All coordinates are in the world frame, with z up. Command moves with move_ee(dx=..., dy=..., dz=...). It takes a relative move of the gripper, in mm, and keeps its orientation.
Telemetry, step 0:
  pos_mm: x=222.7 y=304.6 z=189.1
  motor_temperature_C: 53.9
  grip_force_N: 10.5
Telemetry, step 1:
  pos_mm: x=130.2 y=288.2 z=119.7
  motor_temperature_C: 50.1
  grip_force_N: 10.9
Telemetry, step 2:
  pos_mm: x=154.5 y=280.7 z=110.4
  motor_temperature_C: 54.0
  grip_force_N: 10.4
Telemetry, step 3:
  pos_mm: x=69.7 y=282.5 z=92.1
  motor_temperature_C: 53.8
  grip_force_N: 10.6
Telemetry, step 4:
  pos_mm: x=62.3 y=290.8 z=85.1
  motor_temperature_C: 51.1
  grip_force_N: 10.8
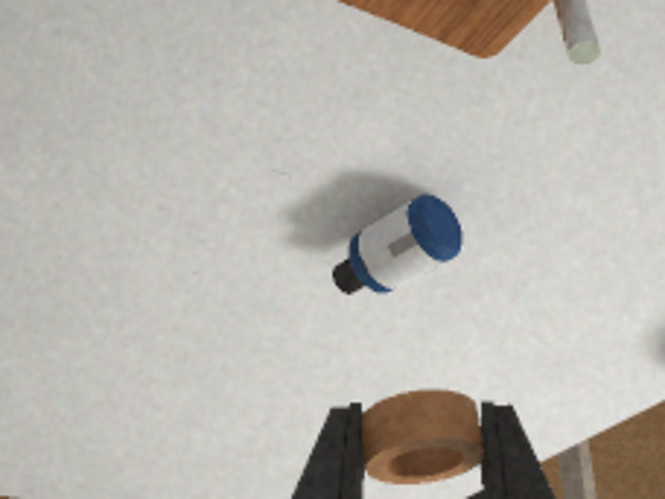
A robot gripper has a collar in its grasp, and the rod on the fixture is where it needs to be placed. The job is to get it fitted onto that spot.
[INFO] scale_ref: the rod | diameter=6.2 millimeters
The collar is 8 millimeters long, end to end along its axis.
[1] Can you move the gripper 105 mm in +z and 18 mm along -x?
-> move_ee(dx=-18.0, dy=0.0, dz=105.0)
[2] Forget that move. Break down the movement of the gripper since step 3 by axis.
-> x=-7.4 y=8.3 z=-7.0
